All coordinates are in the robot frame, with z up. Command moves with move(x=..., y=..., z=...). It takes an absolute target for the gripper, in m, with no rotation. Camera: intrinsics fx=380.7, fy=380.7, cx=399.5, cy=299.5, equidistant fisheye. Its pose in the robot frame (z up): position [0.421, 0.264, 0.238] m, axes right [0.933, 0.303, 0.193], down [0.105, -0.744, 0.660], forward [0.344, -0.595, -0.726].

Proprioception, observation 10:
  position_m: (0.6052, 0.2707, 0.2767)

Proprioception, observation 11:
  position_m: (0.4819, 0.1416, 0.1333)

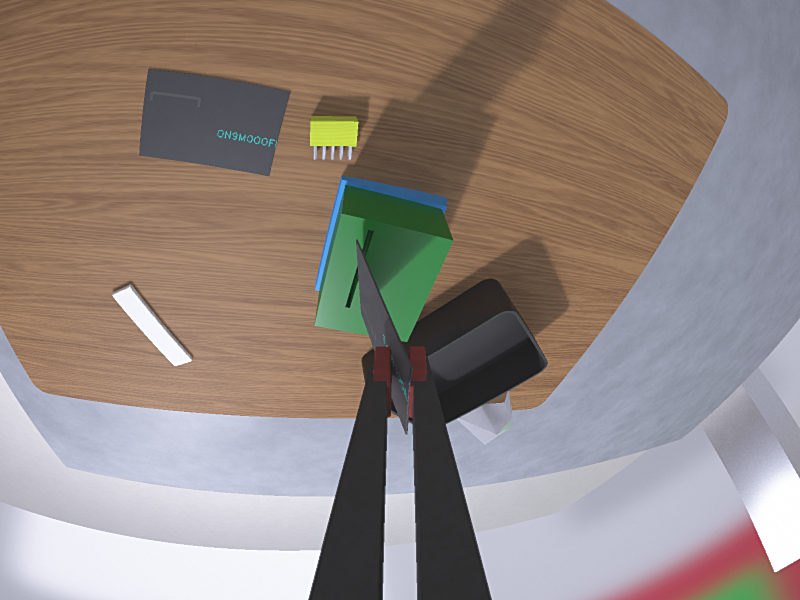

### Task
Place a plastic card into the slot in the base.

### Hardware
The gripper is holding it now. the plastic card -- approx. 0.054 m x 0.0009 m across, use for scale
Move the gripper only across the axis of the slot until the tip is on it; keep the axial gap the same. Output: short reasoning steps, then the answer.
Now at (0.4819, 0.1416, 0.1333)
Move by (-0.0009, 0.0014, -0.0001)
x: 0.4819 - 0.0009 = 0.4810
y: 0.1416 + 0.0014 = 0.1430
z: 0.1333 - 0.0001 = 0.1332
Answer: move(x=0.4810, y=0.1430, z=0.1332)
